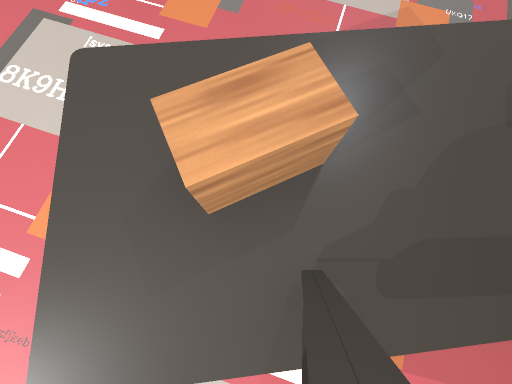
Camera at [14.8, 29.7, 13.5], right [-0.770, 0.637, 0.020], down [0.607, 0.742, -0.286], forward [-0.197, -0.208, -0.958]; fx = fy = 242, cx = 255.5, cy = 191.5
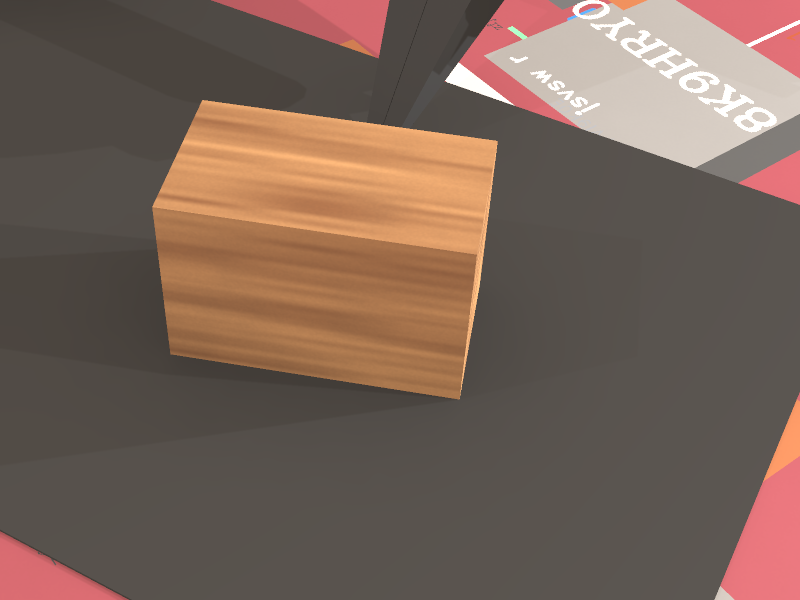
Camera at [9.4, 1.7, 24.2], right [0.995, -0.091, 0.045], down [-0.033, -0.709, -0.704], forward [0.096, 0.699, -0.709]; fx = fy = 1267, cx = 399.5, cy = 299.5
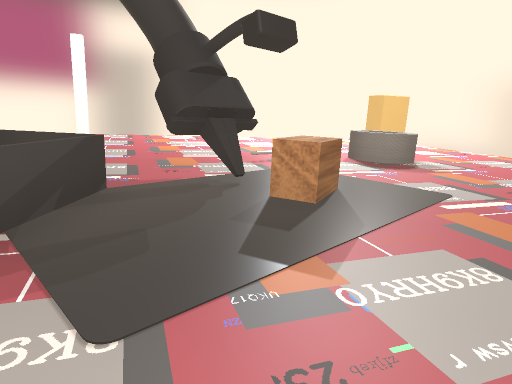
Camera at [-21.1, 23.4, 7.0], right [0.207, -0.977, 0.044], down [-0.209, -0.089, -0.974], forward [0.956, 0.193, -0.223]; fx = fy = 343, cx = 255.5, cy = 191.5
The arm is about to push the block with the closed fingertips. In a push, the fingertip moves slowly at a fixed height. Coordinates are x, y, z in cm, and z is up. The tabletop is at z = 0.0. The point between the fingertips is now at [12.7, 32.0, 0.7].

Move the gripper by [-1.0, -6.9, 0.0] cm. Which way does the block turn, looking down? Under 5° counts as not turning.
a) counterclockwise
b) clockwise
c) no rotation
b
